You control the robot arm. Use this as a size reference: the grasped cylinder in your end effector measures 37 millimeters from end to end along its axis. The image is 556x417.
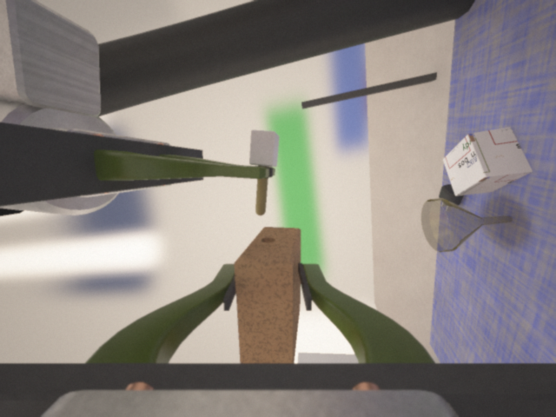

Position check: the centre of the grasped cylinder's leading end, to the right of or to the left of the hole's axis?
Left

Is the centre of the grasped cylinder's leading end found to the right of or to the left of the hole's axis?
Left

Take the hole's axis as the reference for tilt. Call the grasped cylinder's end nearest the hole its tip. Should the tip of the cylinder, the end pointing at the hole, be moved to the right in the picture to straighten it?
Yes

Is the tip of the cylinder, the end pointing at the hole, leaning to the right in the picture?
No

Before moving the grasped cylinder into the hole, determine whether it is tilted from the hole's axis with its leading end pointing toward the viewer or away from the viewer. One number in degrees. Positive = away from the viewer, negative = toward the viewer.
0

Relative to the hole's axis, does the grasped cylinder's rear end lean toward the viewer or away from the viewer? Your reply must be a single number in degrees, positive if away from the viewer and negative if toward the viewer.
0
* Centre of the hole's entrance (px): [268, 240]
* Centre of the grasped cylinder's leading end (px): [260, 215]
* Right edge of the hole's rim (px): [275, 239]
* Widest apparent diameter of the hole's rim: 14 px
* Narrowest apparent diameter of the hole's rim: 5 px
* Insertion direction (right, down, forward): [0.01, 0.98, 0.20]
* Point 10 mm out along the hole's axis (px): [267, 219]
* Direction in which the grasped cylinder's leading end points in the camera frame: [-0.09, 0.98, 0.18]
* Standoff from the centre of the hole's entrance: 11.8 mm
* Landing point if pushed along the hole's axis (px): [260, 239]
